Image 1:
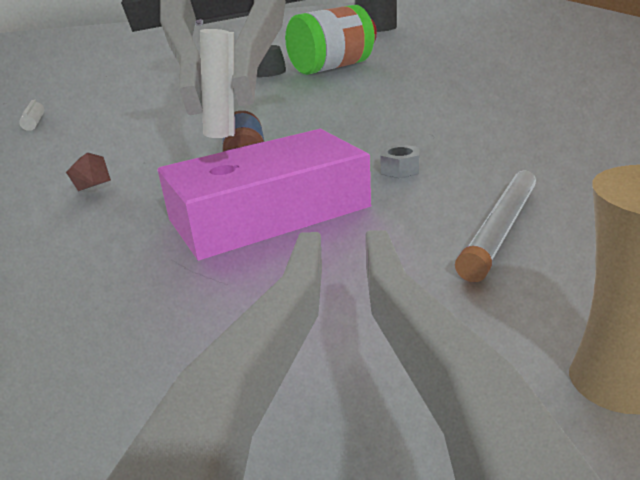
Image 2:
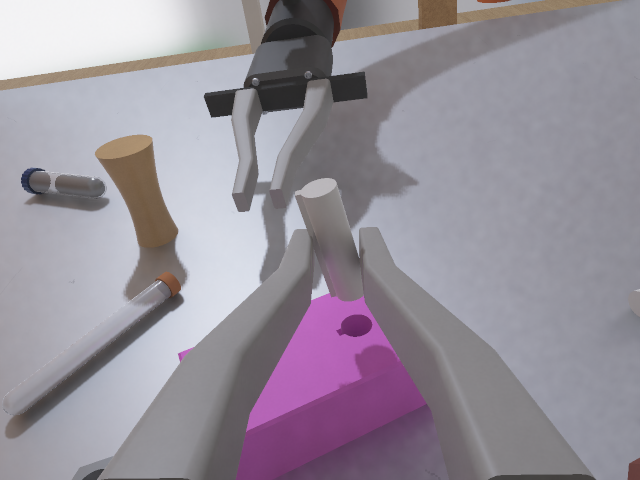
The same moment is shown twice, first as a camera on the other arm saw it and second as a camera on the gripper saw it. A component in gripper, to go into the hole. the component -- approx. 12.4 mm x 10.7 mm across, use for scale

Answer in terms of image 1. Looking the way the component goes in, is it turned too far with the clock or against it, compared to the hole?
With it
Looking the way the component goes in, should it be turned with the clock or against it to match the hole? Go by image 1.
Against it
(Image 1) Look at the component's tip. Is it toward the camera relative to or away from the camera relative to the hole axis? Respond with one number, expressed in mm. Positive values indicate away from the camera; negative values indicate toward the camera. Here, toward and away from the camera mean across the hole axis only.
0.0
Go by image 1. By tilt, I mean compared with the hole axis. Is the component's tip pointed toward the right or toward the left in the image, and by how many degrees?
Toward the left, 8.2°
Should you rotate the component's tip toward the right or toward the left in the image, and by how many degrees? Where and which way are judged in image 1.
Toward the right, 8.2°
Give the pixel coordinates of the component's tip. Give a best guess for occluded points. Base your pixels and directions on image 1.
x=216, y=133
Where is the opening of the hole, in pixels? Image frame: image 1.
x=222, y=170
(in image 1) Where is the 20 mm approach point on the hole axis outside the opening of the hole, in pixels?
x=214, y=123
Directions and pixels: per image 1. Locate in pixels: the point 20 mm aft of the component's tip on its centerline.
x=215, y=84
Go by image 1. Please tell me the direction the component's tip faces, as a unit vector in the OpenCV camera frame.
[-0.08, 0.87, 0.49]
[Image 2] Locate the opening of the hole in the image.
x=356, y=325
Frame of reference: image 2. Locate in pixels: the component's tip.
x=351, y=290
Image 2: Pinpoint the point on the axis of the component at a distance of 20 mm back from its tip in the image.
x=336, y=242
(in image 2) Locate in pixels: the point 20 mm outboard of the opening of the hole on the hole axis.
x=350, y=280
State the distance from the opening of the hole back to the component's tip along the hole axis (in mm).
15.9
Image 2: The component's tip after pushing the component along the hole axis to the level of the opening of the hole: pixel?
x=356, y=325
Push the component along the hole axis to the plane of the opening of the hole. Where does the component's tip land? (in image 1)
x=222, y=170
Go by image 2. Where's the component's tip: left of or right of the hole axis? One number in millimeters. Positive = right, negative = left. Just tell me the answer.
0.0
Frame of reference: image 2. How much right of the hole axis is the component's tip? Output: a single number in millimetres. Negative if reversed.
0.0
